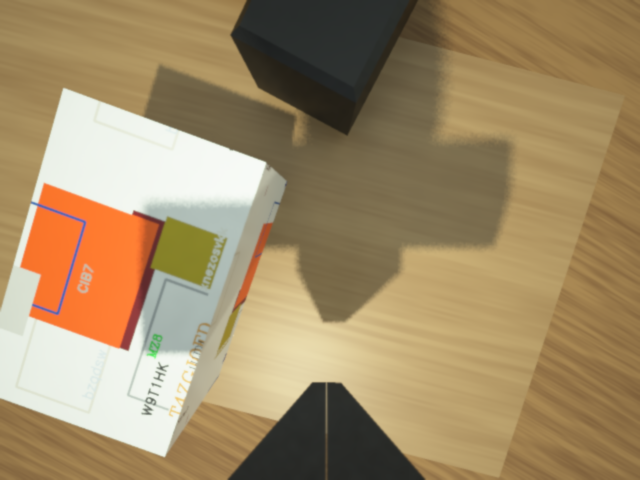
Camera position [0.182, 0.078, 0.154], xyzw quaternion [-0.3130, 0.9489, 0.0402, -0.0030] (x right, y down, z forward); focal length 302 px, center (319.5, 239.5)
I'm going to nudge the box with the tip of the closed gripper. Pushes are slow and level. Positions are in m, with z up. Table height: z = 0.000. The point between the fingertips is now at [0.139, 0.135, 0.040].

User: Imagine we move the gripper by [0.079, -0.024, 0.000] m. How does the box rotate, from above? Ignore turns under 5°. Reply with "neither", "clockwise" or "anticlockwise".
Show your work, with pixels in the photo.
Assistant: The push goes from [326, 396] to [196, 228].
In the photo, it goes mostly up.
The center of mass is at [160, 267]. Projected to the push's height, it's at [142, 272].
The push's line passes right of the center of mass.
Pushing up, right of the center of mass, turns it counterclockwise.
Answer: anticlockwise

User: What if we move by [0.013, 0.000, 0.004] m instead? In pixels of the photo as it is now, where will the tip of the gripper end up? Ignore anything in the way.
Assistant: [298, 382]

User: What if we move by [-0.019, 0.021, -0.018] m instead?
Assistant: [332, 431]
